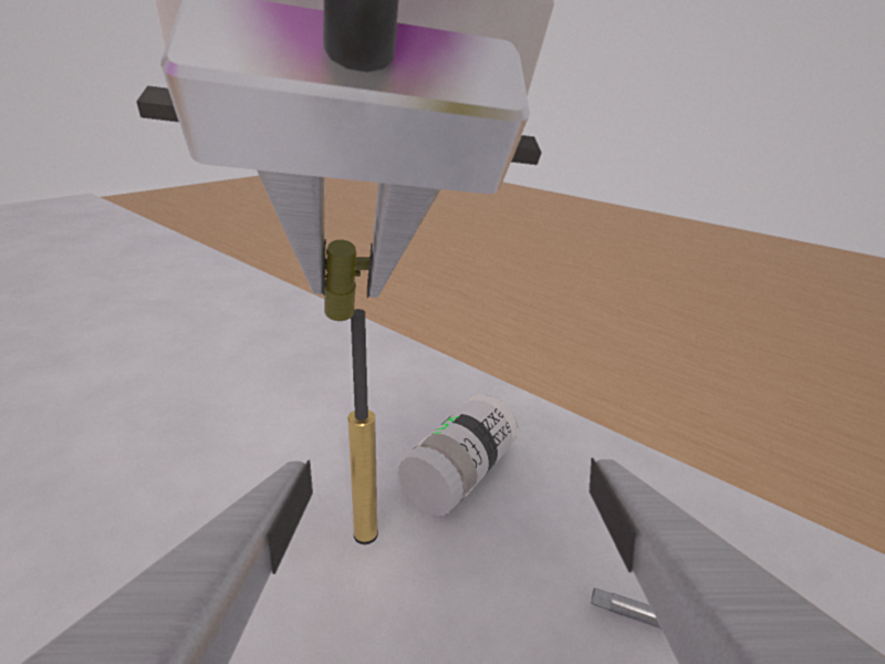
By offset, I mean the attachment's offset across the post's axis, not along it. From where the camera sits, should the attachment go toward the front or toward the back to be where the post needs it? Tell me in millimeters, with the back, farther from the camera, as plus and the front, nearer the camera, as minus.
+3.3 mm

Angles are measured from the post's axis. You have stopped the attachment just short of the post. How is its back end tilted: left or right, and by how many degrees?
Right, 4°

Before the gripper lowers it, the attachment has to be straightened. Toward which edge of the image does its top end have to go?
Left

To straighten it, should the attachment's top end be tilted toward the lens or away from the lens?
Away from the lens, 20 degrees.

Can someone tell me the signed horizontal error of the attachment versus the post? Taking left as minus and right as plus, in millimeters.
-8.9 mm

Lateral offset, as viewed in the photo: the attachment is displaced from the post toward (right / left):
Left

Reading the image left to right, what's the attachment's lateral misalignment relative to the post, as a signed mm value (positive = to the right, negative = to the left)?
-8.9 mm
